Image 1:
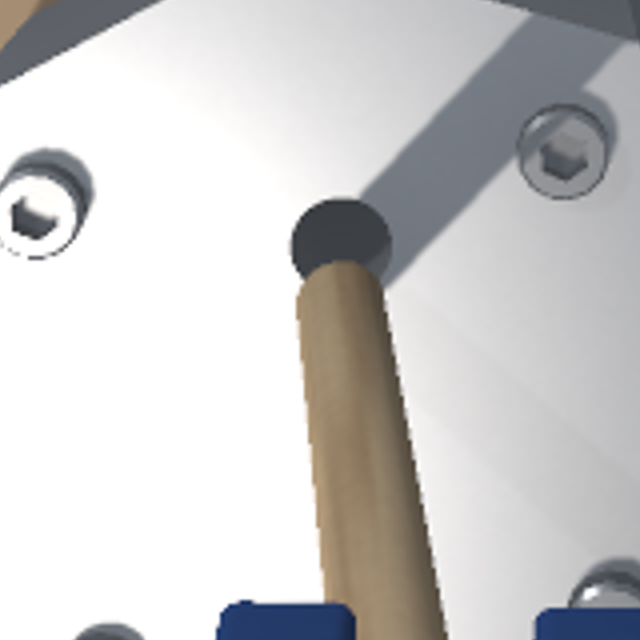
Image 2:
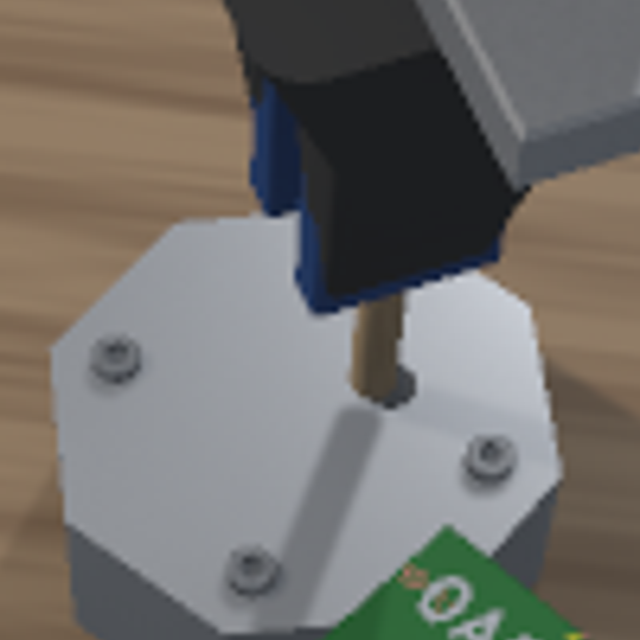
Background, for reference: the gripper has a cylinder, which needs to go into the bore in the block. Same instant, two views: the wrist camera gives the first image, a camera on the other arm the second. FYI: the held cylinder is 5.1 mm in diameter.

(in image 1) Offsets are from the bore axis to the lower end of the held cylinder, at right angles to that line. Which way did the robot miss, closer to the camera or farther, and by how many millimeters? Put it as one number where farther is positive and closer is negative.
+2.2 mm
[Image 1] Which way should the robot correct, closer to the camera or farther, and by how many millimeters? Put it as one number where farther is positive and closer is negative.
-2.2 mm
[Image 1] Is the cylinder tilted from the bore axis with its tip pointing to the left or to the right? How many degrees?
Left, 9 degrees
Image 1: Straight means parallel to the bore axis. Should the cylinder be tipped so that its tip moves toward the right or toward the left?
Its tip should move toward the right.
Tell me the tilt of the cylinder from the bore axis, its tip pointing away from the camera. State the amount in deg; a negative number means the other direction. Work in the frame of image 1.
-3
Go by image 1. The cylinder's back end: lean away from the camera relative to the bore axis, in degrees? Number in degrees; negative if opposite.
3
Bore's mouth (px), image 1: (341, 246)
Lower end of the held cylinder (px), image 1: (340, 302)
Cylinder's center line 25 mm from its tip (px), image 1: (375, 555)
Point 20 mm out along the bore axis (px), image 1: (309, 399)
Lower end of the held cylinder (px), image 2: (372, 379)
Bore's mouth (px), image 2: (389, 385)
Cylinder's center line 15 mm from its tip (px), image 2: (379, 319)
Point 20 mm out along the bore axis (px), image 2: (401, 278)
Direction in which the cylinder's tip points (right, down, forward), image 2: [0.06, 0.31, 0.95]
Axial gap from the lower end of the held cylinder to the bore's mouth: 2.8 mm
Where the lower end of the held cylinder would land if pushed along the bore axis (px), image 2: (371, 393)
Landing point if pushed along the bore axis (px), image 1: (343, 283)
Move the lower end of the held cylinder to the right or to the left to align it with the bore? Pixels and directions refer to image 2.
Right
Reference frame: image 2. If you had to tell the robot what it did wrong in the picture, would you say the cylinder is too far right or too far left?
I'd say it's too far left.
